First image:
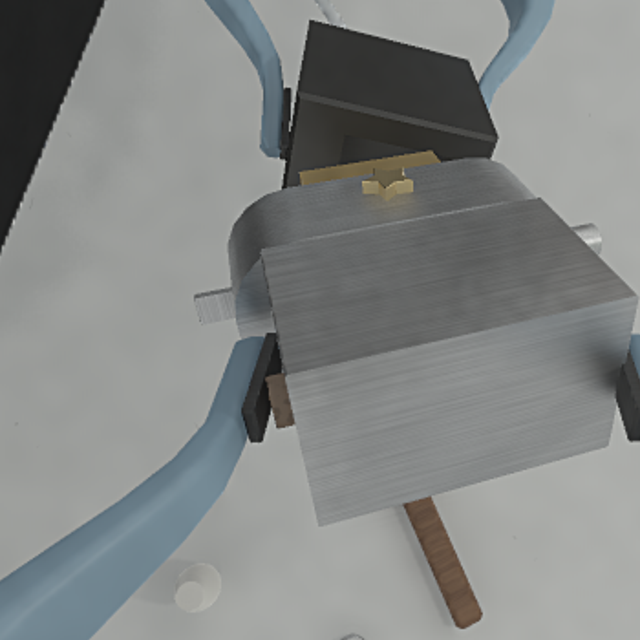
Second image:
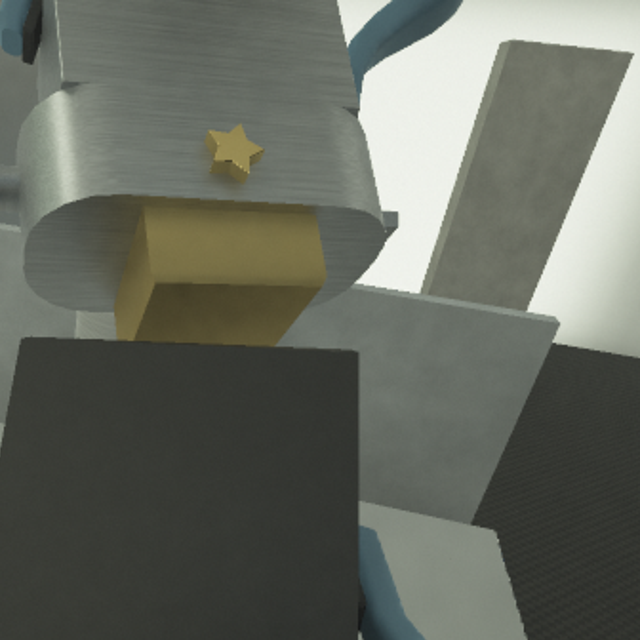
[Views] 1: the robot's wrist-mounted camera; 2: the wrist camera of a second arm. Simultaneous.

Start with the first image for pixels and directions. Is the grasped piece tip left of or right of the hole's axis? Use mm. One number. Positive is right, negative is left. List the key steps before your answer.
Leading end at [371, 217], hole at [394, 204]
Gap along the axis ≈ 13.2 mm
Pushed straight in, it lands at [370, 186]
Its miss has a component of 23.0 px left
Scale that way ≈ 4.47 px/mm
Offset = 23.0 / 4.47 = 5.1 mm
=> -5.1
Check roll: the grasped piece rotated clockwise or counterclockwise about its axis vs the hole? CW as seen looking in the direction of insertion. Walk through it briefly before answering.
Across its leading end, its midline runs from [311, 228] to [428, 207]
Matched to the hole, that would run from [311, 212] to [426, 222]
So it's rolled about 17° counterclockwise
=> Counterclockwise
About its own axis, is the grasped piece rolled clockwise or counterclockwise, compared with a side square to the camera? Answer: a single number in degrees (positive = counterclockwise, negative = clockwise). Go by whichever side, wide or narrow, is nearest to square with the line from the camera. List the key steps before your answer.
Across its leading end, its midline runs from [311, 228] to [428, 207]
Square to the camera, that would run from [317, 245] to [424, 190]
So it's rolled about 19° clockwise
=> -19
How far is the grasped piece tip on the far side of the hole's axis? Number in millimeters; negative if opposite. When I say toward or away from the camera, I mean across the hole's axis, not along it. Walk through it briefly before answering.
The first image: leading end at [371, 217], hole at [394, 204]
The second image: leading end at [215, 329], hole at [168, 411]
Let g be the gap along the axis, d the offset away from the first image's camera, and s the offset to the right in the first image
s ≈ -5.2 mm
In the first image it looks 2.3 mm out along the axis: 0.51 g + 0.86 d + 0.03 s = 2.3
In the second image it looks 13.5 mm out along the axis: 0.89 g - 0.45 d + 0.08 s = 13.5
Solving: g = 13.1 mm, d = -4.9 mm
=> -4.9
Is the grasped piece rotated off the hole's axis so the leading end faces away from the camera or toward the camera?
Away
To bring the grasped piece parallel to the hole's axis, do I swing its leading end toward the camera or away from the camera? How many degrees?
Toward, 3°
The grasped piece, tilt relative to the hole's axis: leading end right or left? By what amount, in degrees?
Left, 13°
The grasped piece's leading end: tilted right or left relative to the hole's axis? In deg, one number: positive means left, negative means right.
13
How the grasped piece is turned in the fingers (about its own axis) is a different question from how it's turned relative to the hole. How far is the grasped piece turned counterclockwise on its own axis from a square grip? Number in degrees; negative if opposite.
1
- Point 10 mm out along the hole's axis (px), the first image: [396, 228]
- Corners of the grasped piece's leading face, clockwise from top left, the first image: [302, 171], [426, 151], [430, 257], [319, 279]
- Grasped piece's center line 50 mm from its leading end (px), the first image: [450, 374]
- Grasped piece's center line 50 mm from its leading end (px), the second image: [178, 68]
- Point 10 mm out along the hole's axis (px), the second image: [174, 356]
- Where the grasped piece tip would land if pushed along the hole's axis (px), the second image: [208, 403]
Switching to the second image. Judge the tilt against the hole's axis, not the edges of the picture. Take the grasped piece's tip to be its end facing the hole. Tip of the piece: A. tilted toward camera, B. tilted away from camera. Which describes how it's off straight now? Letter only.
B
